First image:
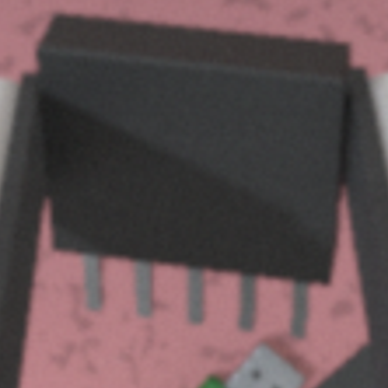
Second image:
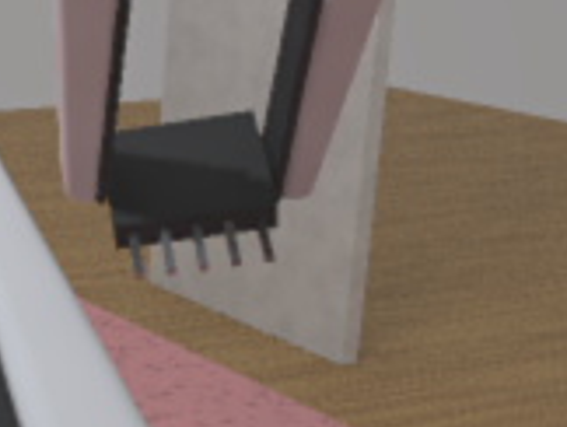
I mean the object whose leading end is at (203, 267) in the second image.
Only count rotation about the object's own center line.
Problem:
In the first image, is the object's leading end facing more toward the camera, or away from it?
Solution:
away
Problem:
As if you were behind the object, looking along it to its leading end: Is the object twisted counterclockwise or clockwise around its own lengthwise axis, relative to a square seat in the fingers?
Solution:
clockwise
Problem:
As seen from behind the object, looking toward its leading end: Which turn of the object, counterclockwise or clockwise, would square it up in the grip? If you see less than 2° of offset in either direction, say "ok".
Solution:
counterclockwise
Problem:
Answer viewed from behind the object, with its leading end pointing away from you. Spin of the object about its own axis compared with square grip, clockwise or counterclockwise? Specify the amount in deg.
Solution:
11.6° clockwise
